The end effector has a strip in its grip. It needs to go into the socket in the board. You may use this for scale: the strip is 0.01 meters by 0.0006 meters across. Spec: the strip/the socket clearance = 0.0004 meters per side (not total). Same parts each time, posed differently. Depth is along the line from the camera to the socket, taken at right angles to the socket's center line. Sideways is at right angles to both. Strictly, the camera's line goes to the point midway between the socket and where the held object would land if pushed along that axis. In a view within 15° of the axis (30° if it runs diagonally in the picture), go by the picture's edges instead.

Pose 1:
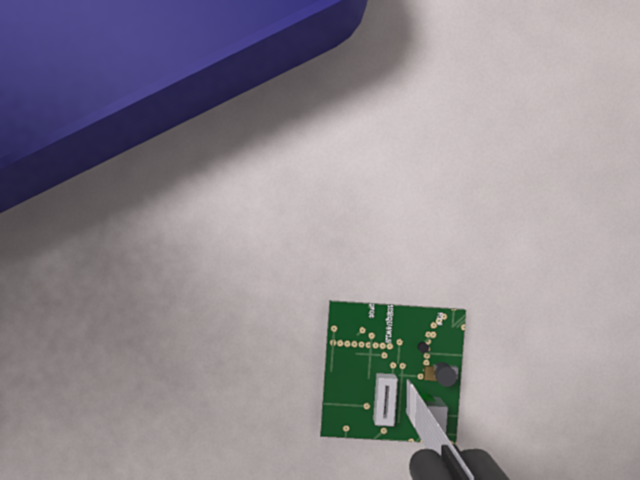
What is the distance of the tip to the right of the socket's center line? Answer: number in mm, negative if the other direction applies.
6.8
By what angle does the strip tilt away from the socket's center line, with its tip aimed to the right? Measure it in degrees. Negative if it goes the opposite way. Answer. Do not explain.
0
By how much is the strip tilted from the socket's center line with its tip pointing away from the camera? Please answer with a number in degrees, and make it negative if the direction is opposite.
0
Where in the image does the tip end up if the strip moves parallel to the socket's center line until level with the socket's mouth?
[400, 383]
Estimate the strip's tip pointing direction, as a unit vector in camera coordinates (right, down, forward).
[-0.02, -0.02, 1.00]

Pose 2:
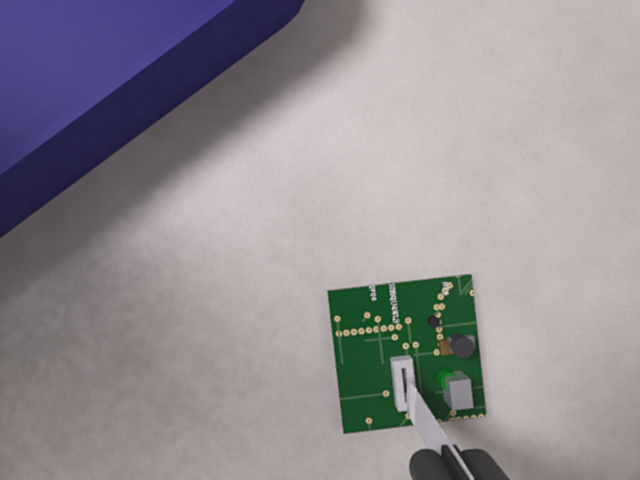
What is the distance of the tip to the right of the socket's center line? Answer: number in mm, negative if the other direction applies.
0.0
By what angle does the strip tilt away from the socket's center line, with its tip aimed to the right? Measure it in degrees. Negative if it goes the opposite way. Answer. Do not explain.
0
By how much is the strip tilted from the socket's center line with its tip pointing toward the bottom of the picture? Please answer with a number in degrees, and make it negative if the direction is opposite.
-1
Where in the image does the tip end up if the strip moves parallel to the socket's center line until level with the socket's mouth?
[405, 391]
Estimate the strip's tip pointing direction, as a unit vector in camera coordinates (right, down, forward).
[-0.02, -0.04, 1.00]

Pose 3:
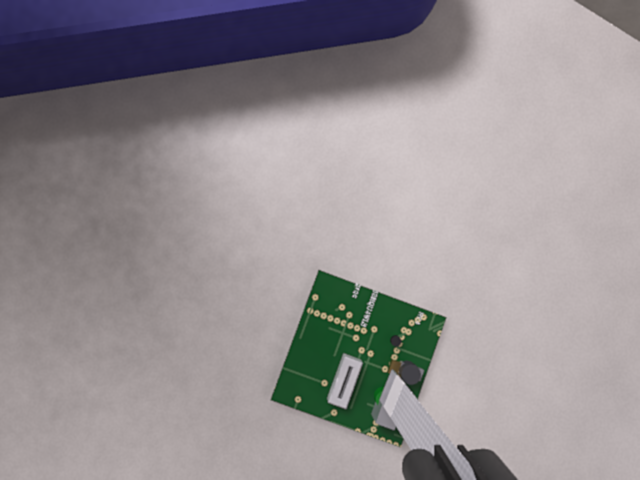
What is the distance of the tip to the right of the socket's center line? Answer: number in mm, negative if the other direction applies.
10.9
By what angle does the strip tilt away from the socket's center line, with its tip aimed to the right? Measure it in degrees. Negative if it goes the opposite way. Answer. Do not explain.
-2
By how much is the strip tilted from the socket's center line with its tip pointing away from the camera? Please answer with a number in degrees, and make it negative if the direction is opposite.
-11
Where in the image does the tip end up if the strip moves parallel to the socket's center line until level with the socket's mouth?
[380, 375]
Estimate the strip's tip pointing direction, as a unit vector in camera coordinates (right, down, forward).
[-0.16, -0.11, 0.98]

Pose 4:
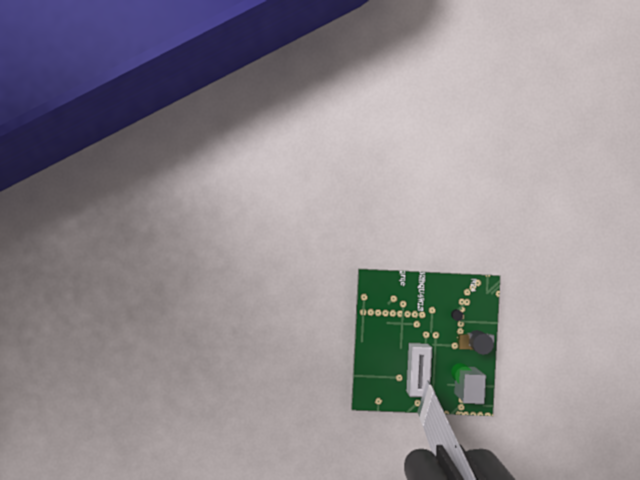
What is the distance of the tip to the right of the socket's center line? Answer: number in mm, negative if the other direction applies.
-0.7
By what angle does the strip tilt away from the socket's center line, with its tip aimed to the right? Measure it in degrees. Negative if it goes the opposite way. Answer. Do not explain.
6
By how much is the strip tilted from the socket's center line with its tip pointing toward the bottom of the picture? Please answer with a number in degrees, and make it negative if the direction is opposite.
-1
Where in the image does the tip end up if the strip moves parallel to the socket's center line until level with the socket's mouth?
[418, 390]
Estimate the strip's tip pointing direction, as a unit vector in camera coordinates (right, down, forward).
[0.08, -0.02, 1.00]

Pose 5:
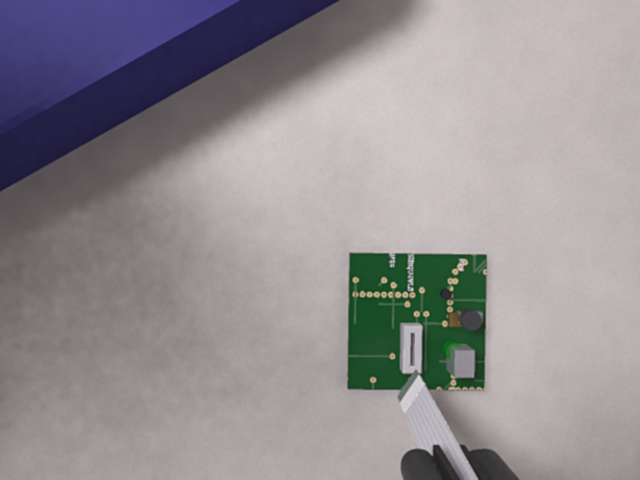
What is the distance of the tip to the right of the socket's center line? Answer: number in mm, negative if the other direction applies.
-4.1
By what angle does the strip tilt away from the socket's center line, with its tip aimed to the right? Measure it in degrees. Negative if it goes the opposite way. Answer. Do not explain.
0
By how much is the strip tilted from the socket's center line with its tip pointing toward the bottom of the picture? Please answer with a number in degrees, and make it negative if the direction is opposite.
-6
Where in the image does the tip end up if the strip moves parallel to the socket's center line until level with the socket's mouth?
[400, 372]
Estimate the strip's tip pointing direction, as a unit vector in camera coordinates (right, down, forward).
[-0.02, -0.12, 0.99]
